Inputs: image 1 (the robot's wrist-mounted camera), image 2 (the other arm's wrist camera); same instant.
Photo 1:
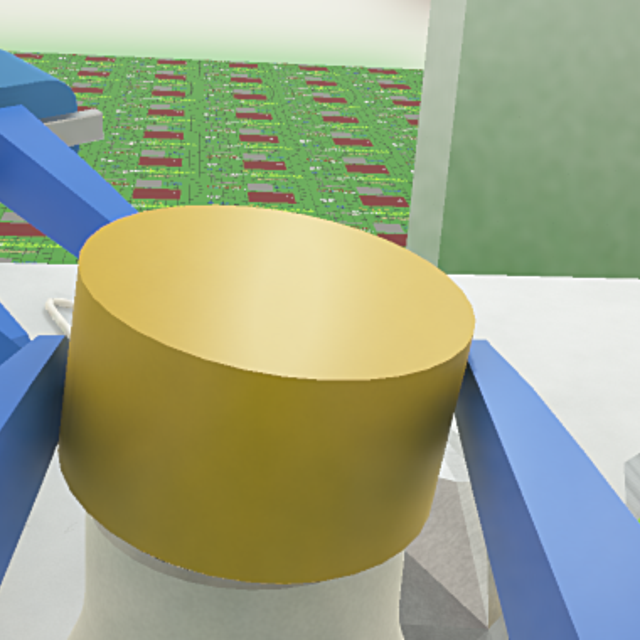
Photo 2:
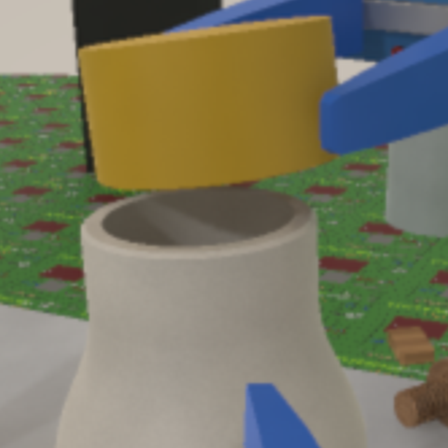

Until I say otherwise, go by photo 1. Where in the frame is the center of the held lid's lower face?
(247, 457)

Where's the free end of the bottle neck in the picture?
(248, 478)

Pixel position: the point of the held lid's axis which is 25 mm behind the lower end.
(275, 297)

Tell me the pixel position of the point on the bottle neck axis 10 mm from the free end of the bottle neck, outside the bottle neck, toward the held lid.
(252, 419)

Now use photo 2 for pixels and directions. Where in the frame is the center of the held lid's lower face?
(221, 162)

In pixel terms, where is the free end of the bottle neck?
(198, 216)

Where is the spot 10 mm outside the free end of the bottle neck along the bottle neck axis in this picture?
(195, 169)

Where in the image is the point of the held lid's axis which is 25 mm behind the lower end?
(205, 45)

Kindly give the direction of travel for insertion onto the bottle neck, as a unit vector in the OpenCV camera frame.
[0.08, 0.95, 0.30]

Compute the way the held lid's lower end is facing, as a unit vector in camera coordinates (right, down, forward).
[0.14, 0.97, 0.22]

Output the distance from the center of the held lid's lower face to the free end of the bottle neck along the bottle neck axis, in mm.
9 mm

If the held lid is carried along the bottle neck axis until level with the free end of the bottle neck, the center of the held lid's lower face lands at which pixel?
(223, 204)

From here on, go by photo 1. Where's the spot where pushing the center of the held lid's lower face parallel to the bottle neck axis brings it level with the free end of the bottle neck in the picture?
(244, 513)

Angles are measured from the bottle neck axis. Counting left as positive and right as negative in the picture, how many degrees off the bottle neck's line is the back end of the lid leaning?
-6°

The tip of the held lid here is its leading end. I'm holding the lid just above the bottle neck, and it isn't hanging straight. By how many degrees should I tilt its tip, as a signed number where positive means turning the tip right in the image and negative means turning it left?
6°

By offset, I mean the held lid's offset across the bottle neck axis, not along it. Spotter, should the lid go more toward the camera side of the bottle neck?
No

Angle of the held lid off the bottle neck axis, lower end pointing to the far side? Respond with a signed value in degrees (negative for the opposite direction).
+1

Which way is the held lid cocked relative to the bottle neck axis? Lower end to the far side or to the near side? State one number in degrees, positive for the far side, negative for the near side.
+1

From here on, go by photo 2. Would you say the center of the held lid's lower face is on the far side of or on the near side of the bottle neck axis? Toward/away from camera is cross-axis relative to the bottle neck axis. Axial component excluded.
Far side
